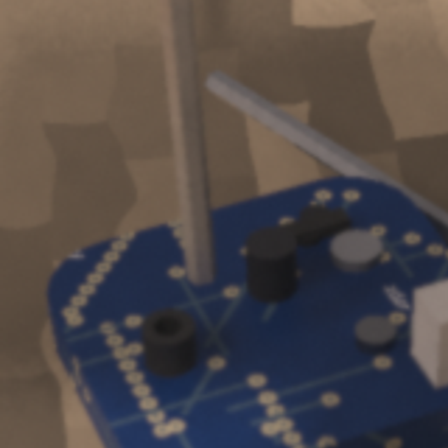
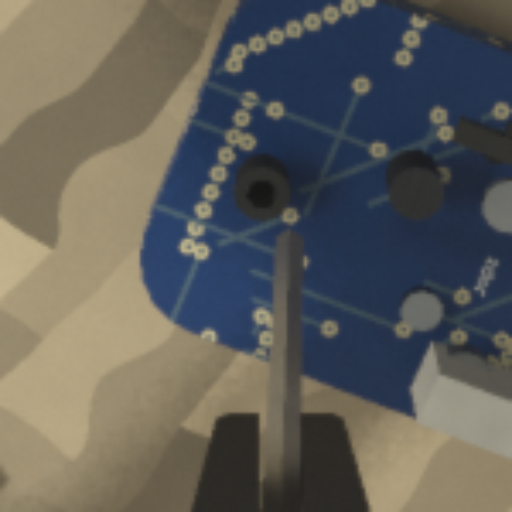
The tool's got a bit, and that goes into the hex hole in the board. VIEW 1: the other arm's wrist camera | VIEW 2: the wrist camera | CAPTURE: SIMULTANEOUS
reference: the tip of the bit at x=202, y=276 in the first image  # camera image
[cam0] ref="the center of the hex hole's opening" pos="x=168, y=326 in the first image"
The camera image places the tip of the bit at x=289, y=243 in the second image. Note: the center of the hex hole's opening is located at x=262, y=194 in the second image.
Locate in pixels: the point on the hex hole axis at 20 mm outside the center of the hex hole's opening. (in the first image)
x=154, y=172
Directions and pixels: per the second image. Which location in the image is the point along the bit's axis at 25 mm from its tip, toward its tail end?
x=286, y=339
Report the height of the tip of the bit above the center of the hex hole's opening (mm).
7
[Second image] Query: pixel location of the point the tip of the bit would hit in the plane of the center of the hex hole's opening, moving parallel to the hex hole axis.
x=288, y=221
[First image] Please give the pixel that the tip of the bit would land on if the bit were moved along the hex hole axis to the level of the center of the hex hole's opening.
x=205, y=325
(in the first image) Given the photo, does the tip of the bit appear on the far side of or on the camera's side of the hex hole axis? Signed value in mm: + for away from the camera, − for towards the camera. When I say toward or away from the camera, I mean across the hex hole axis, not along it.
0
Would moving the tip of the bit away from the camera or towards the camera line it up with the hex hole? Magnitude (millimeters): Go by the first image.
0 mm
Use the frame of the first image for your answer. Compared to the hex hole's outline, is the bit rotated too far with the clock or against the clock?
against
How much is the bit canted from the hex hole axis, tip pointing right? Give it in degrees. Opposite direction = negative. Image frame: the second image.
1.2
